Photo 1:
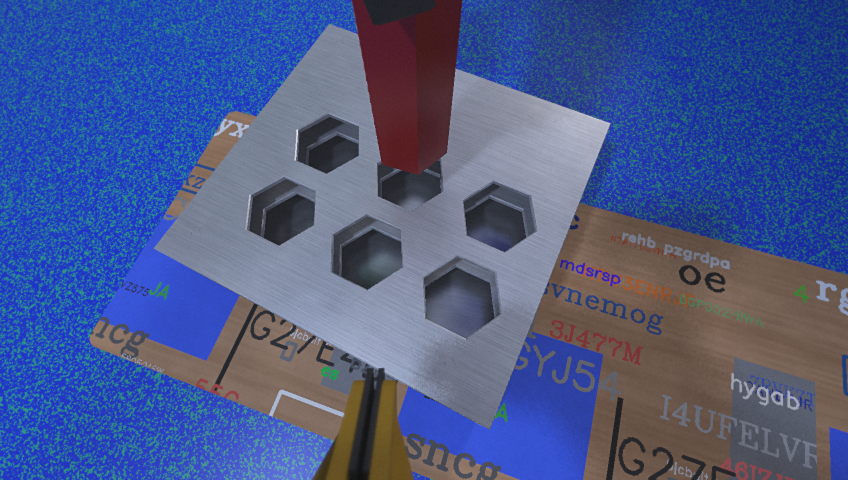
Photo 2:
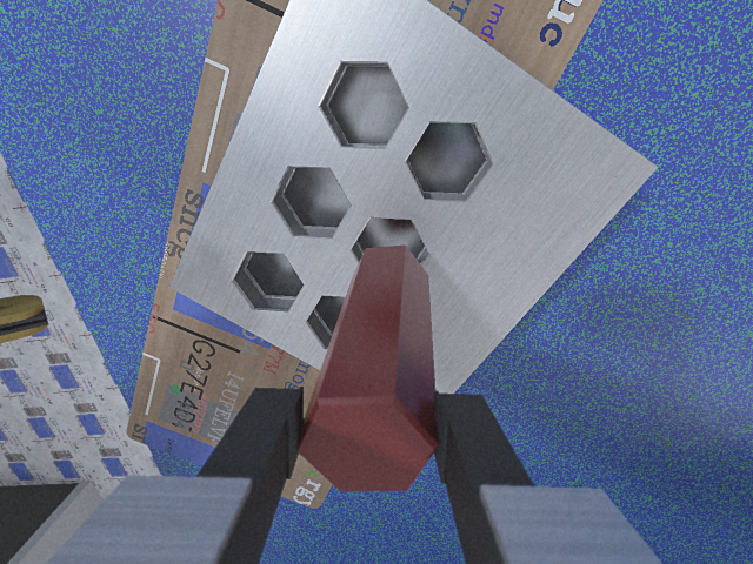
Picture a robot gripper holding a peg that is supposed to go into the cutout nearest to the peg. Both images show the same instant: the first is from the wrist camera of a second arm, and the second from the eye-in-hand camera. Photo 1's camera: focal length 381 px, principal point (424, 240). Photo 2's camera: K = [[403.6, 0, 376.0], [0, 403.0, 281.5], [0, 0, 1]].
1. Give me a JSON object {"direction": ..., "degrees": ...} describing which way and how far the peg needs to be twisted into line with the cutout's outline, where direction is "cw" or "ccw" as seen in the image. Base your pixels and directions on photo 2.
{"direction": "cw", "degrees": 8}
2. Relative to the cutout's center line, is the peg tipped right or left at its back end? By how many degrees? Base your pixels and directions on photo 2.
Right, 1 degree
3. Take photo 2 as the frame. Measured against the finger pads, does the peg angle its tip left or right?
Right
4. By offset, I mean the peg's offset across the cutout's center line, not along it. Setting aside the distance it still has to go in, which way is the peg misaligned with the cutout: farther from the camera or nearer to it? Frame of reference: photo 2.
Farther
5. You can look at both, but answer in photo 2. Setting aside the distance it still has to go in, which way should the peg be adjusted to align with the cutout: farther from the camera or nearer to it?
Nearer
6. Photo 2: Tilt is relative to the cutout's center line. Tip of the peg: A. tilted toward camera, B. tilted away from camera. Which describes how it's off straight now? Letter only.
A
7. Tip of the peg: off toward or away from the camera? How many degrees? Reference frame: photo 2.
Toward, 2°
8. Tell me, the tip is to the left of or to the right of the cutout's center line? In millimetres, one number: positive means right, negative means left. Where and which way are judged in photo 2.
+2.4
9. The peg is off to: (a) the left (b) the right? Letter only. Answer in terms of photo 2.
b
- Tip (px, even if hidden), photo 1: (411, 144)
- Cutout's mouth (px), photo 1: (409, 176)
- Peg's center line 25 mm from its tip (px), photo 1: (409, 111)
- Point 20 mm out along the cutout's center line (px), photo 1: (406, 157)
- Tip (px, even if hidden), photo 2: (389, 277)
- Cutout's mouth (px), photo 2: (389, 252)
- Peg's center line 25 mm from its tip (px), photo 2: (385, 300)
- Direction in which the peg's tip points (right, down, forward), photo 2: [0.09, -0.43, 0.90]
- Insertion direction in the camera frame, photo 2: [0.10, -0.40, 0.91]
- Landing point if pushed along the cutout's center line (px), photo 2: (392, 257)
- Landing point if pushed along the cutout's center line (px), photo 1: (414, 173)
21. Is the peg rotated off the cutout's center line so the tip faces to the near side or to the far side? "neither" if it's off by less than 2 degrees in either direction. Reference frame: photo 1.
neither
